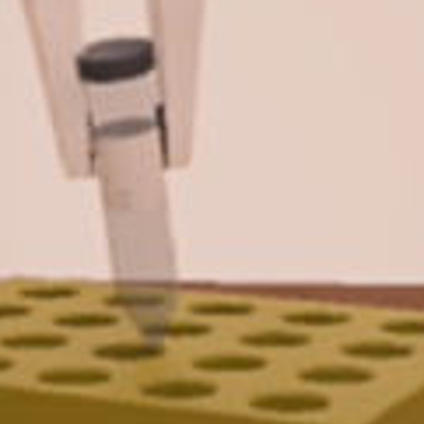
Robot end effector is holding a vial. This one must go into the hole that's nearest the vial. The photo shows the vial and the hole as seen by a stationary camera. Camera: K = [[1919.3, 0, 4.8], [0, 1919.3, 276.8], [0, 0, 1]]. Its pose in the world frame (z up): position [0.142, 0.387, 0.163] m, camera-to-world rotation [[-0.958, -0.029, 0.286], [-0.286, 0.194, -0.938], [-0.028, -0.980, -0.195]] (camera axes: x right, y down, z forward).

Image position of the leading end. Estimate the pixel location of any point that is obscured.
(154, 344)
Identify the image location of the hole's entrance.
(128, 351)
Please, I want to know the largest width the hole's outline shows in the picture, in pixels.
71 px
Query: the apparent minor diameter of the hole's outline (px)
16 px
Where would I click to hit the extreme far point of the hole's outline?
(128, 342)
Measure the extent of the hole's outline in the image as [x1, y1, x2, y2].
[93, 342, 164, 359]
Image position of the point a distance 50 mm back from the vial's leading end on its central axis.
(133, 188)
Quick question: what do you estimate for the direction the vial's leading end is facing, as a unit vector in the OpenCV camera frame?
[0.15, 0.92, 0.36]
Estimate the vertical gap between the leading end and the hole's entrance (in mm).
0.6 mm
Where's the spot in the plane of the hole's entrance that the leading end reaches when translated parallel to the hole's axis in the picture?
(154, 346)
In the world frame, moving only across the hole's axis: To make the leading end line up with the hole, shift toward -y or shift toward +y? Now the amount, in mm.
Unclear from this view: somewhere between 1.0 mm -y and 13.0 mm +y. A closer look or another angle would help.
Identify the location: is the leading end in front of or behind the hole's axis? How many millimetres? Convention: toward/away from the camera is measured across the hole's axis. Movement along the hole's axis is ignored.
Can't tell exactly from this view: probably between 10.0 mm in front and 9.0 mm behind. A closer look or another angle would help.
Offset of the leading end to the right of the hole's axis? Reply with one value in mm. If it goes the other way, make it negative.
7.9
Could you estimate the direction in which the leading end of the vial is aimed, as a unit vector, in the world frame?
[-0.07, -0.21, -0.98]
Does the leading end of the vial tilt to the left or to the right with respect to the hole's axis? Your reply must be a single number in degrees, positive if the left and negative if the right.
-6.6
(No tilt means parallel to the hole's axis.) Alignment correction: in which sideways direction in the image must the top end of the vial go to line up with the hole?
Right
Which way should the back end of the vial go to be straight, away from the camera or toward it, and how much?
Away from the camera, 10.9 degrees.
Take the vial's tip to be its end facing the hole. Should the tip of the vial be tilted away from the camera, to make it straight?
No
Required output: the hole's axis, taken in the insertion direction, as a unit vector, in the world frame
[0.00, 0.00, -1.00]
